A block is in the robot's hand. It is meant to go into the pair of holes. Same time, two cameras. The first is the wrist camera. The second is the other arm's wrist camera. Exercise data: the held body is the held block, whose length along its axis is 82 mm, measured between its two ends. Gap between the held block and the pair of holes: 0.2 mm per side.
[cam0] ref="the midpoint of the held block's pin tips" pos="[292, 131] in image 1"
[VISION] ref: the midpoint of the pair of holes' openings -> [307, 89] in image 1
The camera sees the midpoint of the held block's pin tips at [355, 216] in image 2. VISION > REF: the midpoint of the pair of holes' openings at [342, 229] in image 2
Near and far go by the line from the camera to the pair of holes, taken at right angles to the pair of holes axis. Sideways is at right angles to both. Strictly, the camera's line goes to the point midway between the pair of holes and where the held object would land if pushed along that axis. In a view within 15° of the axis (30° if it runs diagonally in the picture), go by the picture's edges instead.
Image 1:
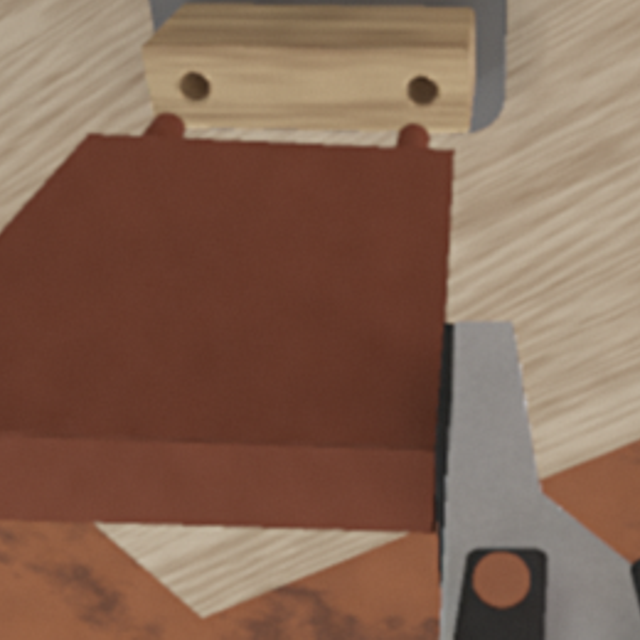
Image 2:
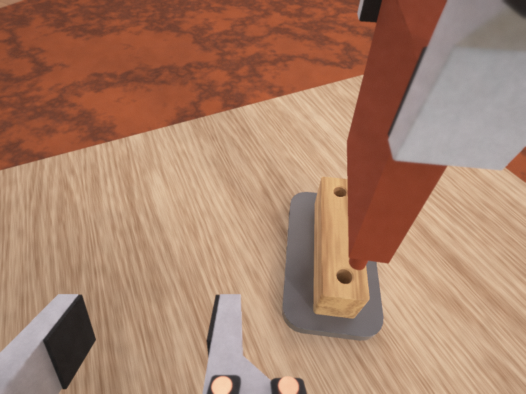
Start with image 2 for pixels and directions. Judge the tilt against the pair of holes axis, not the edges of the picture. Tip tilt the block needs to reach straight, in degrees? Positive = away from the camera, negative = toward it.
+1.9°
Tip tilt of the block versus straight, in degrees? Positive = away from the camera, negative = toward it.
-1.9°
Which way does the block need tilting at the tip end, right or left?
Left
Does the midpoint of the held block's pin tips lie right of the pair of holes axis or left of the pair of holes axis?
Right
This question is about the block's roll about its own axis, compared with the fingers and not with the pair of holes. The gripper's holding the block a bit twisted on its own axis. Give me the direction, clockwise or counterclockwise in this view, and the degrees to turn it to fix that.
Counterclockwise, 3.2°
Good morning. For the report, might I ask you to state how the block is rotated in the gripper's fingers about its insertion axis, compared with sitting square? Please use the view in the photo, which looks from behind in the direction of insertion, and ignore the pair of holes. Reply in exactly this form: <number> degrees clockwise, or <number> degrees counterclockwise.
3.2 degrees clockwise
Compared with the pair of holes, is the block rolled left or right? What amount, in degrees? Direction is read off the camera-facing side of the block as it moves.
3.2 degrees left
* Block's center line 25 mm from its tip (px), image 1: [262, 200]
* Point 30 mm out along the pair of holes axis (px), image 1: [267, 167]
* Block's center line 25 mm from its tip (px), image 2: [369, 176]
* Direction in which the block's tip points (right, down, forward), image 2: [0.00, 0.67, 0.75]
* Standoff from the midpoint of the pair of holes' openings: 12 mm
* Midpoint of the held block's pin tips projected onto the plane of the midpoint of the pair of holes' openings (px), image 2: [348, 230]
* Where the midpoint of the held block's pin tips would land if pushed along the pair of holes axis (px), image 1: [306, 103]
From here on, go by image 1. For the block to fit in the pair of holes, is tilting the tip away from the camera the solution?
No
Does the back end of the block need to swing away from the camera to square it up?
Yes
